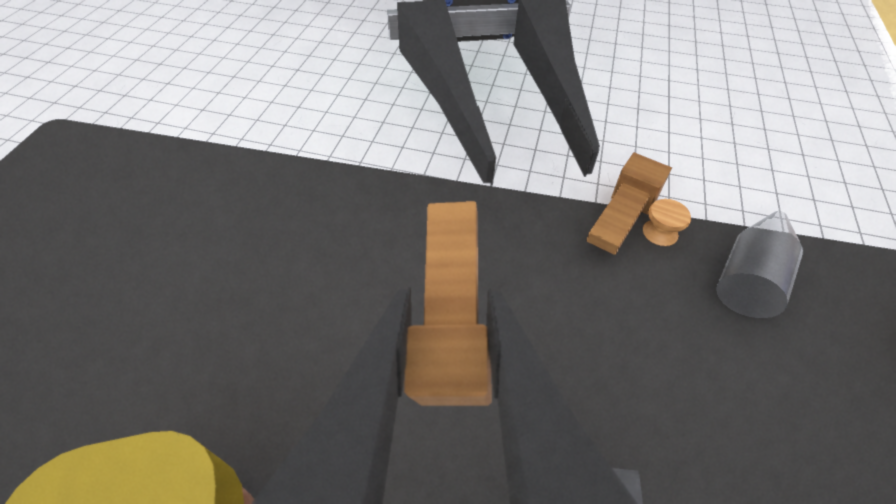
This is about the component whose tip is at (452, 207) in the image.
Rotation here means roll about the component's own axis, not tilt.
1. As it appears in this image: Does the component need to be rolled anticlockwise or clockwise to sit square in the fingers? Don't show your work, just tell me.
clockwise
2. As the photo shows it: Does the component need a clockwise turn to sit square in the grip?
yes
